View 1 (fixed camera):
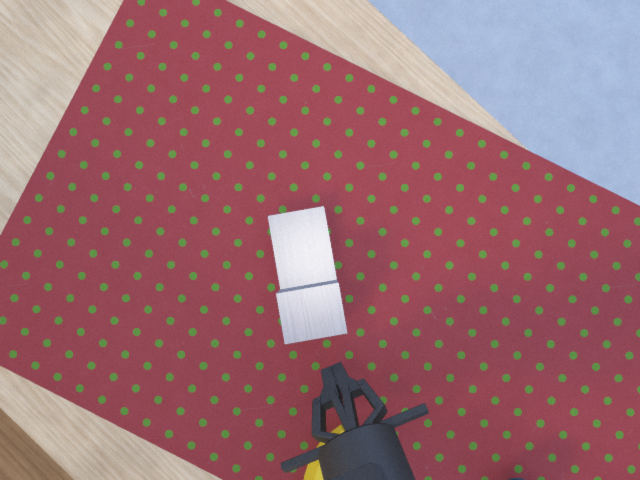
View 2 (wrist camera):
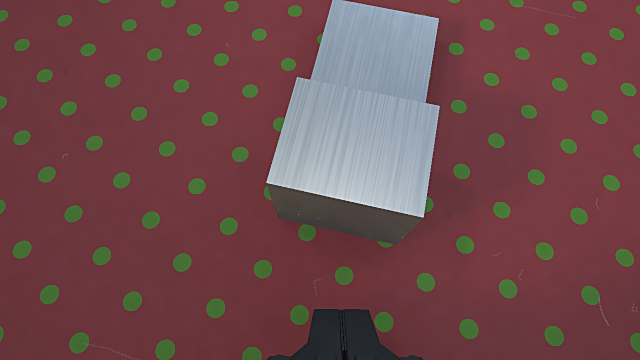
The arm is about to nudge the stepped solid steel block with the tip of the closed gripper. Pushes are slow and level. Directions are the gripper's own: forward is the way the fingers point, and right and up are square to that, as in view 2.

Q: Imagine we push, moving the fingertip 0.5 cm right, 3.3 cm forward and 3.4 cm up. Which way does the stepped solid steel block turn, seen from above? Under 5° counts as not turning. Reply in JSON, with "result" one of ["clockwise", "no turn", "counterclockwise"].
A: {"result": "no turn"}

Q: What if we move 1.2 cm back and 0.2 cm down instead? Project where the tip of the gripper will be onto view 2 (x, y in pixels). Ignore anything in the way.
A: (342, 355)

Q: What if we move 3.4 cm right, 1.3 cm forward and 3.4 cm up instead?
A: (432, 230)

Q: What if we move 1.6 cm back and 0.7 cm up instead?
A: (343, 342)
